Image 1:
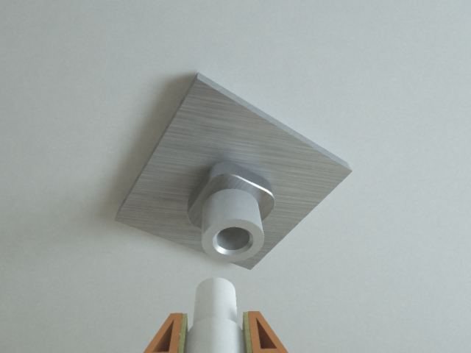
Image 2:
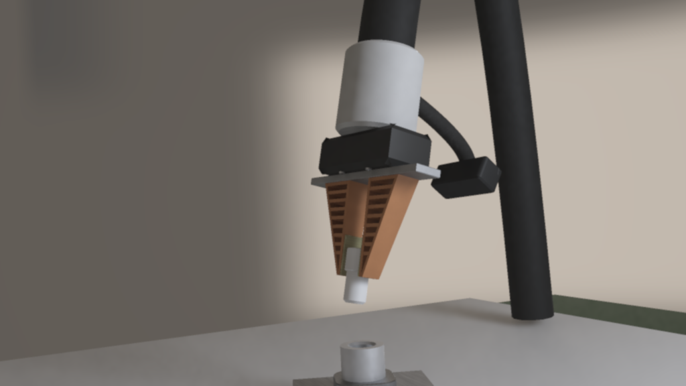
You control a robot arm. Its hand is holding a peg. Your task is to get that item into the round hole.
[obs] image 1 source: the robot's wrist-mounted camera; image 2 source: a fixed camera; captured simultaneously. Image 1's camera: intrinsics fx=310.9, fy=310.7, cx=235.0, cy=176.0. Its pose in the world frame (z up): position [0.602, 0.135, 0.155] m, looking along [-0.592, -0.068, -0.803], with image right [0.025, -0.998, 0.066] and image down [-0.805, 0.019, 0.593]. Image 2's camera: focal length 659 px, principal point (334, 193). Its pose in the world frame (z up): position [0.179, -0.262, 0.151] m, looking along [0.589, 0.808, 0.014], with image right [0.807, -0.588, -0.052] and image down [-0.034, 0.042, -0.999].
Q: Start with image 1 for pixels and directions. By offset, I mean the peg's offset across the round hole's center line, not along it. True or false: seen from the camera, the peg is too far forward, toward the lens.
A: True

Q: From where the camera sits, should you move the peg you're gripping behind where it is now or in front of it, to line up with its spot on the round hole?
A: Behind

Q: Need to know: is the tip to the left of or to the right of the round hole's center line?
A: Left

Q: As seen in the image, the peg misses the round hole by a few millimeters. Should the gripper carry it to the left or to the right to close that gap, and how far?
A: To the right, 9.5 mm

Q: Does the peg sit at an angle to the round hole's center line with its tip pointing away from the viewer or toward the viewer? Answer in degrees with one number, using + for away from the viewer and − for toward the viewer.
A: 13

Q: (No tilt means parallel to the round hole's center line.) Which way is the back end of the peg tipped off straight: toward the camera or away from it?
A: The back end is tipped toward the camera.
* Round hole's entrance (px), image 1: (233, 241)
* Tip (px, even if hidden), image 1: (215, 289)
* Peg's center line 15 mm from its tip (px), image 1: (215, 317)
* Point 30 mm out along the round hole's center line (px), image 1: (237, 293)
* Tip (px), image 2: (354, 303)
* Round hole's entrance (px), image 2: (361, 344)
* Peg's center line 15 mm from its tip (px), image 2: (356, 283)
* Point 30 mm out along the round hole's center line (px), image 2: (359, 304)
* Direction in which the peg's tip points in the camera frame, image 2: [-0.13, 0.98, -0.16]
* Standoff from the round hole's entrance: 29.3 mm
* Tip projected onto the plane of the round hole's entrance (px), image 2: (356, 342)
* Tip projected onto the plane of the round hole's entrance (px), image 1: (214, 239)

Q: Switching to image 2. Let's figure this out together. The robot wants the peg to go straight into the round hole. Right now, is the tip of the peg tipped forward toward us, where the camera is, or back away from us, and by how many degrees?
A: Forward toward us, 9 degrees.
